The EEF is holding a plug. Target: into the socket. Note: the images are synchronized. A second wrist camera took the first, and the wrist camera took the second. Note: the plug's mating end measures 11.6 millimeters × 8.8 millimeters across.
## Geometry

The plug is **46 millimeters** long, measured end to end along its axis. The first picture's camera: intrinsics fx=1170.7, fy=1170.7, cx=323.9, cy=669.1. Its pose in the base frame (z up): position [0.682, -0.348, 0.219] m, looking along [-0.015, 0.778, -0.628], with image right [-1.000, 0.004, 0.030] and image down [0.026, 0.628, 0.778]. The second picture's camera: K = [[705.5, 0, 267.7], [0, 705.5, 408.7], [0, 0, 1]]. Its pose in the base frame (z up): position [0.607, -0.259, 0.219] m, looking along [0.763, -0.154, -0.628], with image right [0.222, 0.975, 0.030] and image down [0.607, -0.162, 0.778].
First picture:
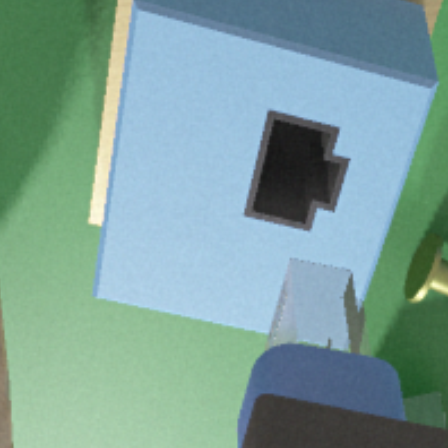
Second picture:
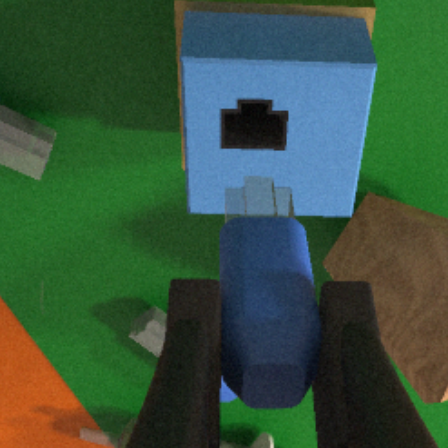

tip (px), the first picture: (306, 309)
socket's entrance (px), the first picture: (290, 173)
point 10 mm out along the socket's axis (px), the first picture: (291, 217)
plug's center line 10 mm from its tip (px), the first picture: (313, 370)
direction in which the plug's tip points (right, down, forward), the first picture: [-0.08, -0.80, 0.59]
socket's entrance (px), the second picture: (253, 129)
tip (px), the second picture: (257, 203)
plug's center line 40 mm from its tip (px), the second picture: (270, 358)
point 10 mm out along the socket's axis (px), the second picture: (254, 156)
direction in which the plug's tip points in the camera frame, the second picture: [-0.06, -0.74, 0.67]
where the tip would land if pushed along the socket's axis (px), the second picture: (254, 123)
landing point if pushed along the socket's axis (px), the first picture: (301, 176)

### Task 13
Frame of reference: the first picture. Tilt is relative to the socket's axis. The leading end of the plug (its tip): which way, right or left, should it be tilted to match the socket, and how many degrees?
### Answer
Right, 3°

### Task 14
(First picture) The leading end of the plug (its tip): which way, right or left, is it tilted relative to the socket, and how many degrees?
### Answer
Left, 3°

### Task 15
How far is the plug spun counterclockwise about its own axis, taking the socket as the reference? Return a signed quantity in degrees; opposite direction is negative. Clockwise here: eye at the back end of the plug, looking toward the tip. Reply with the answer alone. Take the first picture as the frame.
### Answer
0

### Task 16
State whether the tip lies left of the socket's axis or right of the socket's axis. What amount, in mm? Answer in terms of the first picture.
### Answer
right, 1.4 mm

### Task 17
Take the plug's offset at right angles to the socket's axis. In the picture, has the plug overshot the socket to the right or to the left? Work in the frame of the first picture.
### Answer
It has overshot to the right.

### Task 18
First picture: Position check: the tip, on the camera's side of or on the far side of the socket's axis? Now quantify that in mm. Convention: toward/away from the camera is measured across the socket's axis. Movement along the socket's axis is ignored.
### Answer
far side, 0.4 mm

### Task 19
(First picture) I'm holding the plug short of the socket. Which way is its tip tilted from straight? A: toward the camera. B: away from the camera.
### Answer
A

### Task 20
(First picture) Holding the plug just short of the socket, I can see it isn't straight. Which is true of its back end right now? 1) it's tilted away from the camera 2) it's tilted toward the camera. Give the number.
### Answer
1
